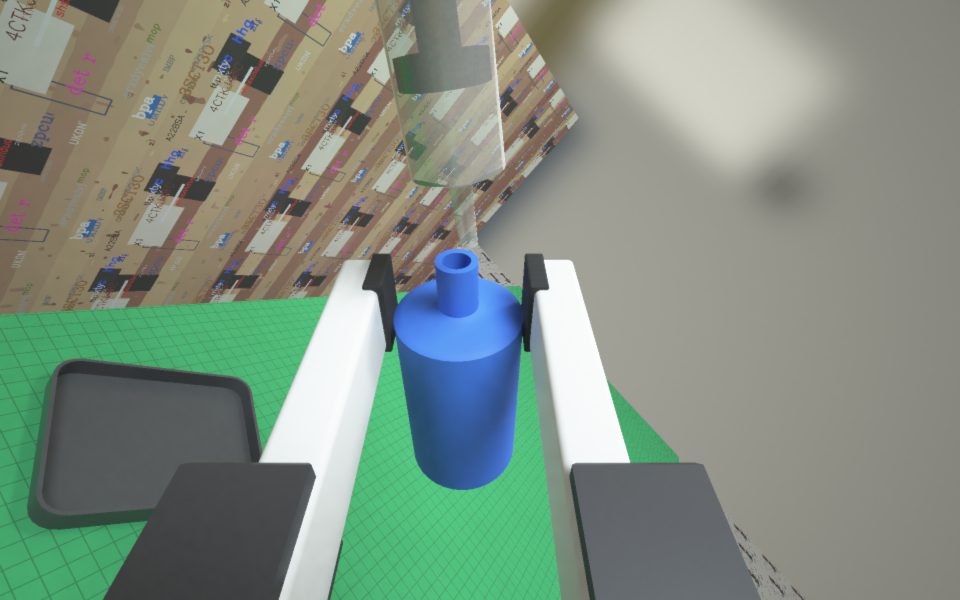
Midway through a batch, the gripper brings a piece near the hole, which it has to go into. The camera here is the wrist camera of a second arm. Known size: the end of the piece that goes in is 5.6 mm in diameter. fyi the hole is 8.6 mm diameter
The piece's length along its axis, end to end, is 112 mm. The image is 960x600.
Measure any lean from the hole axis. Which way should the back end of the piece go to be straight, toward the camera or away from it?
Toward the camera, by 7°.
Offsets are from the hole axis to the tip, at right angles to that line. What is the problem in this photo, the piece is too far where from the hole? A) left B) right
B
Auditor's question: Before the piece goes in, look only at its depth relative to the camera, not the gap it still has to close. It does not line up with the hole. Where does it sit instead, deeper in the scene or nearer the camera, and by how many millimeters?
Nearer the camera, 13.9 mm
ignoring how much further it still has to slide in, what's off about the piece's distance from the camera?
it's too close
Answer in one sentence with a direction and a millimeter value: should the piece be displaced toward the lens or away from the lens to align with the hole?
It should be displaced 13.9 mm away from the lens.
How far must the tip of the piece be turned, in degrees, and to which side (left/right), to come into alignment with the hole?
7 degrees, left
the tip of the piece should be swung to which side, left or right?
left
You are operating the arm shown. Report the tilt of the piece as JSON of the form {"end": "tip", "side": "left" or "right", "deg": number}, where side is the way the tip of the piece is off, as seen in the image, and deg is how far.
{"end": "tip", "side": "right", "deg": 7}
